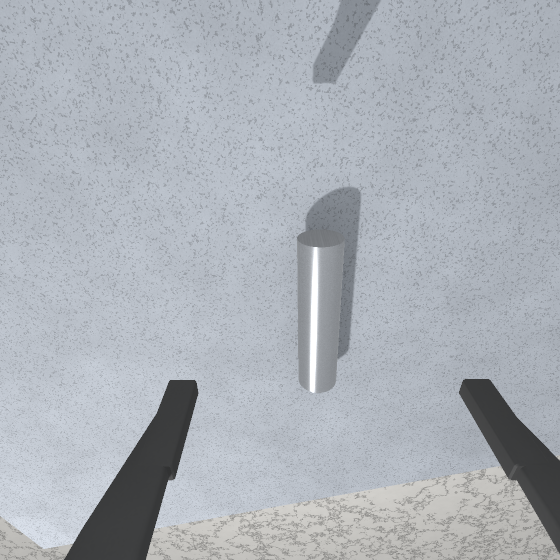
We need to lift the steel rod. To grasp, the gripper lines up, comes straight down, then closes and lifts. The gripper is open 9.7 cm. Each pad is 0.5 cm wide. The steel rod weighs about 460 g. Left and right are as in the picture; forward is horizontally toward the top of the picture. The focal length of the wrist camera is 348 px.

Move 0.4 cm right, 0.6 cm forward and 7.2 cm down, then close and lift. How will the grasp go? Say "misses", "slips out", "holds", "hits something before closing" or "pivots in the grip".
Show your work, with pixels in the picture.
Open fingertips: [231, 278] and [410, 277]
Their height above the table: 2.9 cm
Way in: clear.
Between the pads: nothing. They close 0.2 cm short of it.
Answer: misses
